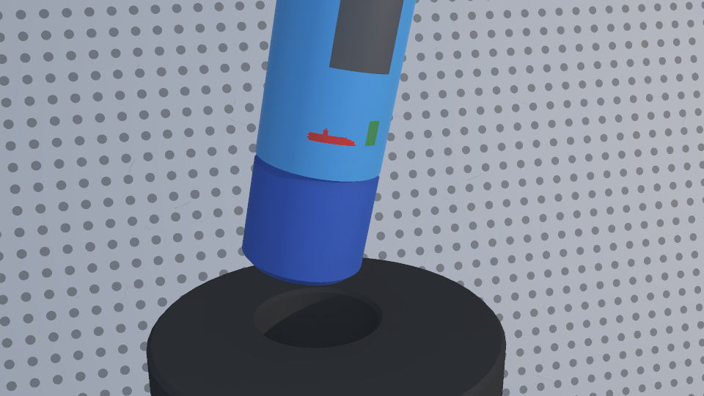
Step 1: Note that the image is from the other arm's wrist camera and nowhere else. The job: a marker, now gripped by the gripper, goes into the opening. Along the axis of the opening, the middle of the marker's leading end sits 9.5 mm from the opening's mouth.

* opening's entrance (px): [318, 314]
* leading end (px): [301, 260]
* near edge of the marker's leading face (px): [300, 284]
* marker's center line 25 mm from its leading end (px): [334, 68]
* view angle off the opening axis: 63°
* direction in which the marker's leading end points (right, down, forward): [-0.18, 0.93, 0.32]
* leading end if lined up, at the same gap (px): [317, 250]
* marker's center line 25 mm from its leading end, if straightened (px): [296, 63]
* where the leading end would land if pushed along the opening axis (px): [302, 326]
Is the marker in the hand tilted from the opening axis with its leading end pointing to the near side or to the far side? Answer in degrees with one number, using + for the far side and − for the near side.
3
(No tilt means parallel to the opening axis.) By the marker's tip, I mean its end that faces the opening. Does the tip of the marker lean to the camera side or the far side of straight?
It leans to the far side, by 3°.
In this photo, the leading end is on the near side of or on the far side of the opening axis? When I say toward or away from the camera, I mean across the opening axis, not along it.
near side
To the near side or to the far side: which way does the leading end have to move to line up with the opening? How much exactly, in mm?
far side, 3.2 mm
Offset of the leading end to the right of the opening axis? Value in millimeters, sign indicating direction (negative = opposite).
-2.1
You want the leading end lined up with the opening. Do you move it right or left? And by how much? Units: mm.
right, 2.1 mm
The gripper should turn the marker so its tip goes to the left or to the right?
So the tip goes to the right.
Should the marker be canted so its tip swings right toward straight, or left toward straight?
Right
